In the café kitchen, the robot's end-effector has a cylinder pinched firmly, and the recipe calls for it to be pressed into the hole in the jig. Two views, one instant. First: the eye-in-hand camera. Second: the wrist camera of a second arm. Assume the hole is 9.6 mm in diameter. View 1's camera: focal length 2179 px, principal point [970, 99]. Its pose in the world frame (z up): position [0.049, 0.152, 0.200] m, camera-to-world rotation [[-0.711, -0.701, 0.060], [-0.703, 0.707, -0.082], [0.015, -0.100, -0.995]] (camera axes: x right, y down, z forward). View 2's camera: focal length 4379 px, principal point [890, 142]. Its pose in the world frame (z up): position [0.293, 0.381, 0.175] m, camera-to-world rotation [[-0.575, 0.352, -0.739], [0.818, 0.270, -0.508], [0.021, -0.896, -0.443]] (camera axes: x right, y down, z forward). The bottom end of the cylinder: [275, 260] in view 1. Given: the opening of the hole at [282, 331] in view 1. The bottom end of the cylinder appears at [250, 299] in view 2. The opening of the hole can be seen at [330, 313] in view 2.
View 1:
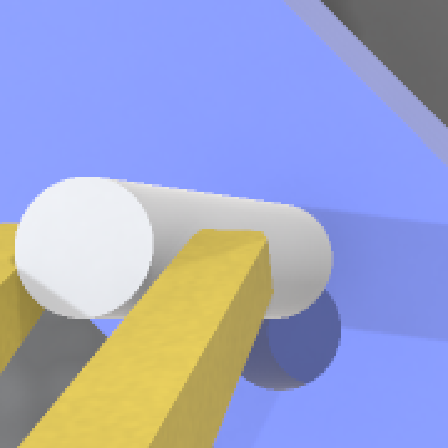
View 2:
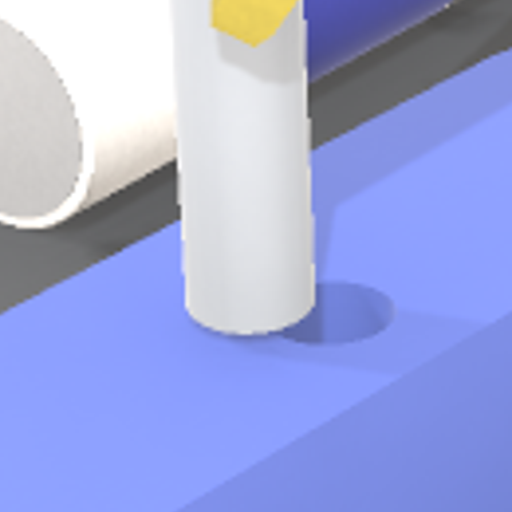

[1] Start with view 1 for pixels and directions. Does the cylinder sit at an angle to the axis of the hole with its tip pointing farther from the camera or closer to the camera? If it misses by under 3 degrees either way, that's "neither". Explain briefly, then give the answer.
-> If it were straight, the cylinder would be seen about 17° from end-on
It's seen about 21° from end-on
Its back end leans 21 - 17 = 4° farther from the camera, so its tip points closer to the camera
Final answer: closer
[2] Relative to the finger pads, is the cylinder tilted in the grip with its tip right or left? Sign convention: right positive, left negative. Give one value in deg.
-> +4
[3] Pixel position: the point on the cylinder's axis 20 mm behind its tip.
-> [172, 253]
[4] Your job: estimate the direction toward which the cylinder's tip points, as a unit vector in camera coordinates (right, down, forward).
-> [0.05, 0.10, 0.99]
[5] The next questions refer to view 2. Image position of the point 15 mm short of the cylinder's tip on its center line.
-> [241, 118]
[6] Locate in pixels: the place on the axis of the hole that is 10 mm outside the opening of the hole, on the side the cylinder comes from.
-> [325, 189]
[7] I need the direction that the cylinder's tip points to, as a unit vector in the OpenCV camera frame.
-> [-0.03, 0.86, 0.50]
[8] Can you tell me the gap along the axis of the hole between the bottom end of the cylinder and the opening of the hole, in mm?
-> 1.6
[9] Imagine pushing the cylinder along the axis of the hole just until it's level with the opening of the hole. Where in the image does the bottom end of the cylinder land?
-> [251, 319]
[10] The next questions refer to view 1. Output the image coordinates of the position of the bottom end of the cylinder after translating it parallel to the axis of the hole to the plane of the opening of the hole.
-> [281, 261]
